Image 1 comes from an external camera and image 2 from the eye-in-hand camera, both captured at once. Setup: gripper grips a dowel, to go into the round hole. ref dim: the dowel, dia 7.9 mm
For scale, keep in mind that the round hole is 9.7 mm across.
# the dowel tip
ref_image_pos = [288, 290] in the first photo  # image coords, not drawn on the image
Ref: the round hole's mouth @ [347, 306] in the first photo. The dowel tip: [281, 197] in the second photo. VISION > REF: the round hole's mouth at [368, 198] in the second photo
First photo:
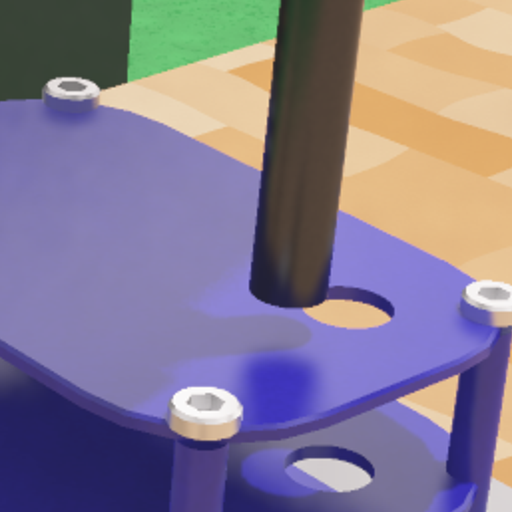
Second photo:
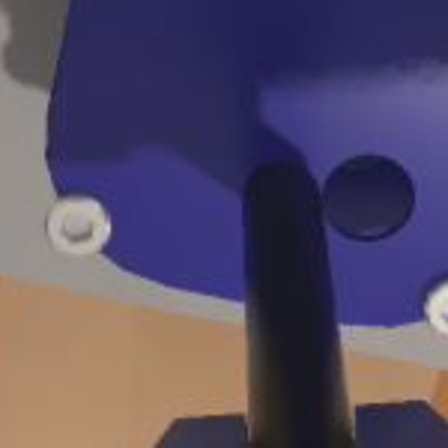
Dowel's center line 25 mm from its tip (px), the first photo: [316, 55]
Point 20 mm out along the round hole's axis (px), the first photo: [368, 127]
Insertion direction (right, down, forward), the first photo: [-0.11, 0.90, 0.42]
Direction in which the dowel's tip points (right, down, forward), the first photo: [-0.12, 0.90, 0.42]
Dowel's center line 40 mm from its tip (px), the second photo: [297, 394]
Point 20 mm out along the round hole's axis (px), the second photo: [385, 280]
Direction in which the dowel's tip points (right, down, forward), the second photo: [-0.01, -0.38, 0.93]
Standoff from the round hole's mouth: 4.5 mm
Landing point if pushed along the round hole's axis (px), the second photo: [279, 180]
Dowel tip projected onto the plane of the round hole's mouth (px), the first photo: [284, 331]

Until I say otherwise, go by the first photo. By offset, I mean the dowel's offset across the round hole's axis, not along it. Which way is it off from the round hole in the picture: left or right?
Left

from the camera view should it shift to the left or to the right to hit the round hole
to the right

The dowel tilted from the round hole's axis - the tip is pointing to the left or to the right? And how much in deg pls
Left, 0.7°

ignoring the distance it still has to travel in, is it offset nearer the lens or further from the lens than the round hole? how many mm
nearer the lens, 7.1 mm

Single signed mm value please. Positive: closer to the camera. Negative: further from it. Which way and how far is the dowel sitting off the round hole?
7.1

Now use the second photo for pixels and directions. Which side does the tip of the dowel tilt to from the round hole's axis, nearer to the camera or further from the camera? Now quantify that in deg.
Nearer, 0.7°
